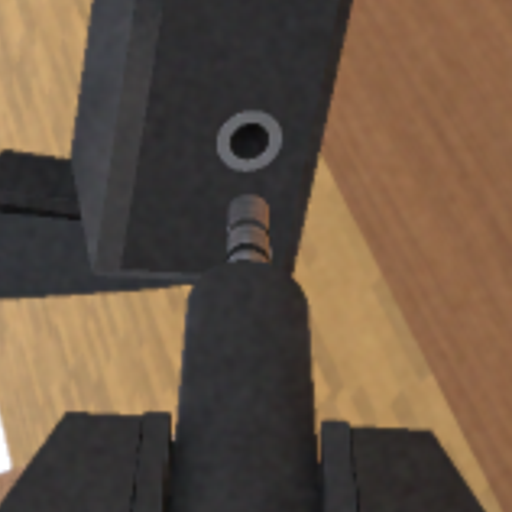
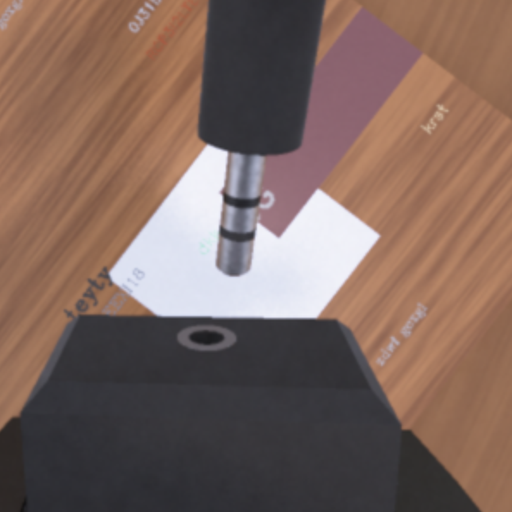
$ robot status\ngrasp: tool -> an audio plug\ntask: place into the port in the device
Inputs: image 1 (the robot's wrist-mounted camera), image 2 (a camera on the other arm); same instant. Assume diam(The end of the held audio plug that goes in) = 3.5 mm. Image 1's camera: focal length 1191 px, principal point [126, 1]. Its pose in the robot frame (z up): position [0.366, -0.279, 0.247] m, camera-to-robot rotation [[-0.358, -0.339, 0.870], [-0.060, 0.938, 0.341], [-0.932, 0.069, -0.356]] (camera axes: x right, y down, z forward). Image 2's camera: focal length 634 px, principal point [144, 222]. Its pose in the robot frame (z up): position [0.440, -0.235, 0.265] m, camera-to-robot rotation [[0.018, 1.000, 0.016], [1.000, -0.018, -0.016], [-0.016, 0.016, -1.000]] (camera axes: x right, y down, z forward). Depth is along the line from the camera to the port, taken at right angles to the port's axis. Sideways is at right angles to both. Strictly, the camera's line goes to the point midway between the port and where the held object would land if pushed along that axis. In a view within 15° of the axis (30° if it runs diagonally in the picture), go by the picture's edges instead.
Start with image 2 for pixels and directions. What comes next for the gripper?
Tilt the audio plug's rear end 5.1° to the left and 12.8° further from the camera, pivoting on its tip. Move the audio plug 2.6 mm to the left and 1.4 mm further from the camera. Then push it straight in.
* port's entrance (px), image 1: [249, 141]
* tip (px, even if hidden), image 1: [248, 208]
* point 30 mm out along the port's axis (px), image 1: [348, 339]
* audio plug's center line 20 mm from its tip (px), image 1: [246, 364]
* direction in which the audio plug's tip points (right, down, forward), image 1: [0.10, -0.39, 0.91]
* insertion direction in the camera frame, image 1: [-0.13, -0.35, 0.93]
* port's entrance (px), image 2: [206, 337]
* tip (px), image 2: [232, 270]
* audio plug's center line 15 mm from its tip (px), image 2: [250, 125]
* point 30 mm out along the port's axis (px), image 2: [207, 41]
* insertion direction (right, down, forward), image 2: [0.02, 0.97, 0.25]
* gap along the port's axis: 8.0 mm
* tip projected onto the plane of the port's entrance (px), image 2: [231, 344]
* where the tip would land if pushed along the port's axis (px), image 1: [229, 164]

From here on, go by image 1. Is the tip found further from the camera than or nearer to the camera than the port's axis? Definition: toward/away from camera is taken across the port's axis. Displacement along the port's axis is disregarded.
further

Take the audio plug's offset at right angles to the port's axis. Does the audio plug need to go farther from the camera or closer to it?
Closer to the camera, by 1.3 mm.

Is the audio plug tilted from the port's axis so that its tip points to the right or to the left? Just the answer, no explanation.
right

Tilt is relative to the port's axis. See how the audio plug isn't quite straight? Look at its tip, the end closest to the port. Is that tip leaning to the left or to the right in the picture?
Right
